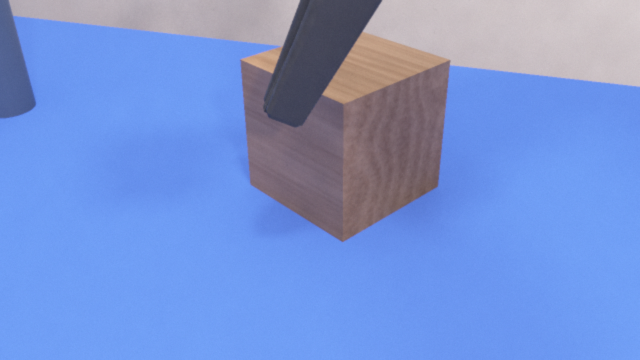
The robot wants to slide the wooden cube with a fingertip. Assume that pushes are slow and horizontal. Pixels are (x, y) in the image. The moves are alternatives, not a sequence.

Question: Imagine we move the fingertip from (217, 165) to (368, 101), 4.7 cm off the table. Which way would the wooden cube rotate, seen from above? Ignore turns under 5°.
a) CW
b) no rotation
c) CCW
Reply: c

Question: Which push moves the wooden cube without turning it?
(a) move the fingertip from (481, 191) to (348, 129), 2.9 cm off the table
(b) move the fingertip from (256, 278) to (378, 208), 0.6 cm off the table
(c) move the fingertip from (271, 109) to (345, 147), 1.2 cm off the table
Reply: (a)
